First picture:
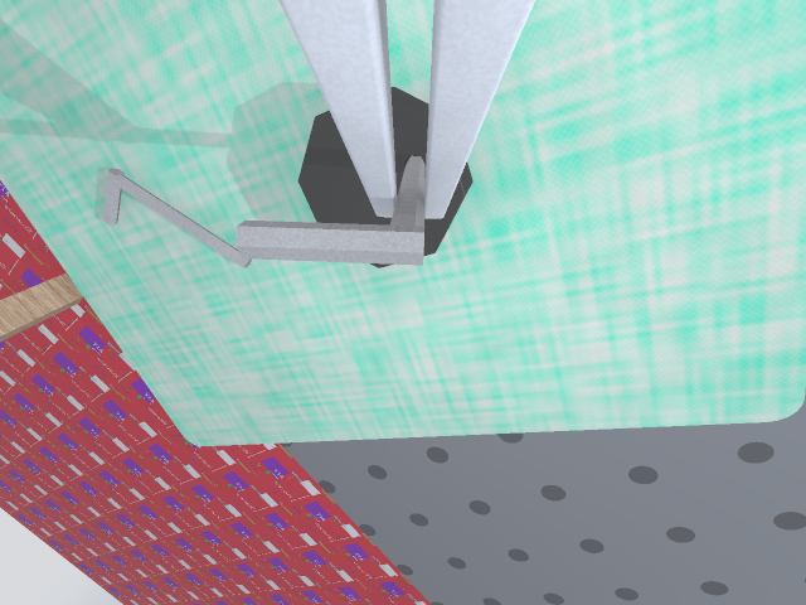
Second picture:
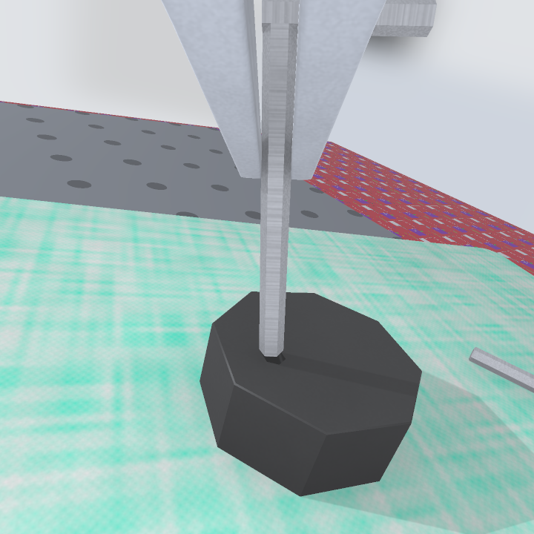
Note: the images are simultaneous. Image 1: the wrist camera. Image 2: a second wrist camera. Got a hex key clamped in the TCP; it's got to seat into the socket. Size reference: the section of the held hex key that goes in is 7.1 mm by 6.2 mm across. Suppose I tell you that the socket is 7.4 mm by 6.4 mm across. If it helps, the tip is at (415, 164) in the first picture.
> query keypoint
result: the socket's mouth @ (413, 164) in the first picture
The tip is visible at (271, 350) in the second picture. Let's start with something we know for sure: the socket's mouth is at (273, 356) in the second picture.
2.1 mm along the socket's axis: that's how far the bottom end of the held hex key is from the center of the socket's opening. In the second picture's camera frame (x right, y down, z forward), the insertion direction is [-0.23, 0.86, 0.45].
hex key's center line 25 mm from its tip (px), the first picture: (413, 178)
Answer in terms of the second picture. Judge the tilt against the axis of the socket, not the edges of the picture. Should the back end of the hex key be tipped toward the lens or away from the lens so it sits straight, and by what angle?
Away from the lens, 2.6°
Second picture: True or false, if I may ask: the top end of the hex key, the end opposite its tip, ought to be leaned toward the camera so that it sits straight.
False
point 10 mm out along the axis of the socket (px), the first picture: (406, 169)
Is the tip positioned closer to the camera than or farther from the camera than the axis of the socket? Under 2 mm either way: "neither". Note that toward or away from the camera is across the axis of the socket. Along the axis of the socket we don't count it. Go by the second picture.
neither
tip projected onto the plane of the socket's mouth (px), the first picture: (417, 163)
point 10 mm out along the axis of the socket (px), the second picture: (282, 329)
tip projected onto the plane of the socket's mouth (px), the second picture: (269, 356)
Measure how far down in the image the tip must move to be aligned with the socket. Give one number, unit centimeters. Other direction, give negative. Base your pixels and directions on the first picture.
0.0
